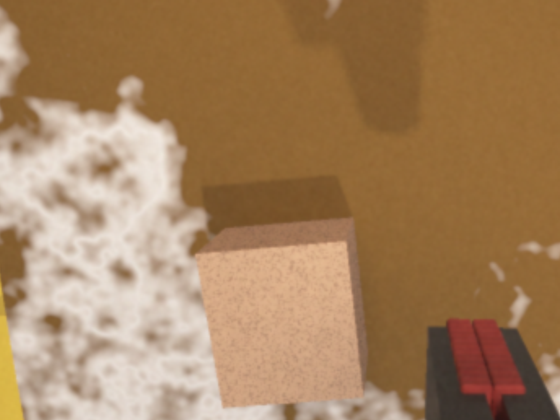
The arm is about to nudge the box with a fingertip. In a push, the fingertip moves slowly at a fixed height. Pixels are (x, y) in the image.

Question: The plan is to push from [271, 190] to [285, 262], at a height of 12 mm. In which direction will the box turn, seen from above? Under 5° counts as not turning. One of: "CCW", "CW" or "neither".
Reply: neither
